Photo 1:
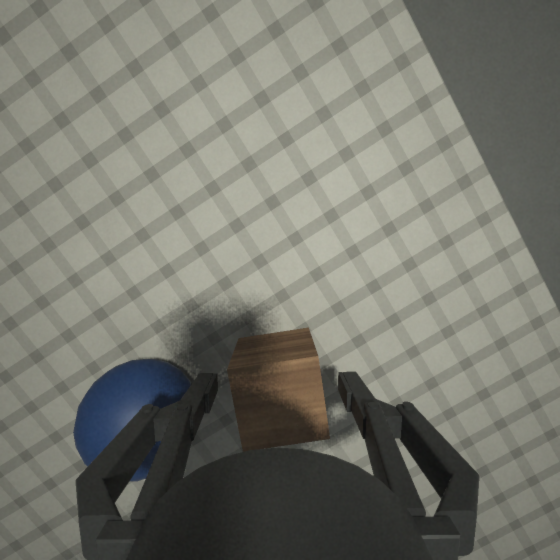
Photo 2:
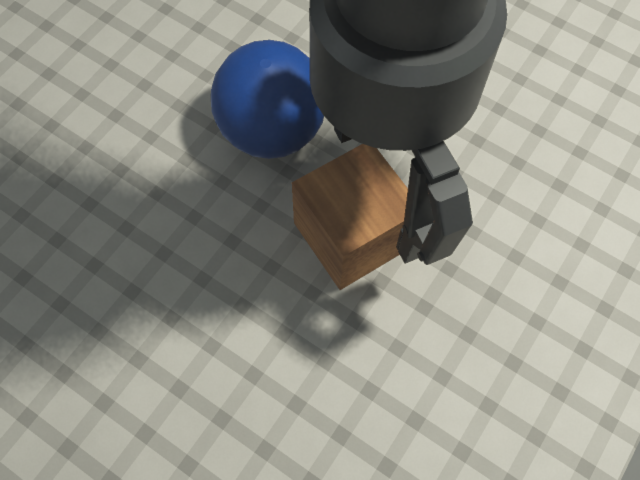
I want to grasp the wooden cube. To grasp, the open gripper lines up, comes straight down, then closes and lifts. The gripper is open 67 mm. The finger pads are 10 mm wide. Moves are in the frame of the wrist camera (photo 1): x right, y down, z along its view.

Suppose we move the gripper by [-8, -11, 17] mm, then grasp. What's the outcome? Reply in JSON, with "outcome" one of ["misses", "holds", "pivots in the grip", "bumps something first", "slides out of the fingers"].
{"outcome": "holds"}

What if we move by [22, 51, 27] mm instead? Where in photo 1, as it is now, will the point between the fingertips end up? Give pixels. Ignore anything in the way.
[311, 445]

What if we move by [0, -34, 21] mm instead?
[278, 315]
